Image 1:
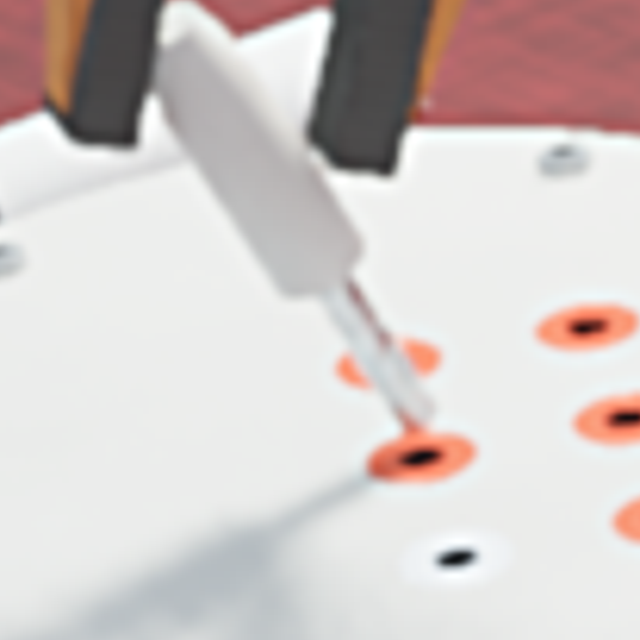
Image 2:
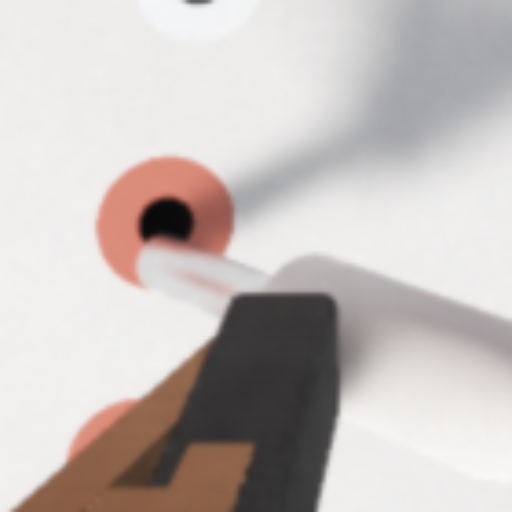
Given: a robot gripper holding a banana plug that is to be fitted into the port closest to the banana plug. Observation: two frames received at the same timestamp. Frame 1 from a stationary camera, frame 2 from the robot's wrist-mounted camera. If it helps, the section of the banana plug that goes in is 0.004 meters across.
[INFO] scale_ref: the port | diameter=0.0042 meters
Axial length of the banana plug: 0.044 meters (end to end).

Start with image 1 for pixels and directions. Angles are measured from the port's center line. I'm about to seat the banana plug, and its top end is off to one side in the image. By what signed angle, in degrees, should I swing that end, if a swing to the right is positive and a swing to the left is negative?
20.3°
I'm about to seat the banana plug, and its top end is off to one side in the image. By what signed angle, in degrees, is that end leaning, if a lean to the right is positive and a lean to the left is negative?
-20.3°
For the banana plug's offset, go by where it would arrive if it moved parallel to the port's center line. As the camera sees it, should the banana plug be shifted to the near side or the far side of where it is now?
the near side
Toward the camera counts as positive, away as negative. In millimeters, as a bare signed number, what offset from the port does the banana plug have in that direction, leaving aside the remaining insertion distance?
-2.3
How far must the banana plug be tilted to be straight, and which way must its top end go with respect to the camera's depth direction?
5.6 degrees, top end away from the camera
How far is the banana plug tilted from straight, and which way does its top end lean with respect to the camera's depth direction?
5.6 degrees, top end toward the camera
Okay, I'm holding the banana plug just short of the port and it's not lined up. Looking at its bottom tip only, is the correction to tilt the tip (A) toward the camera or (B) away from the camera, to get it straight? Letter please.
A
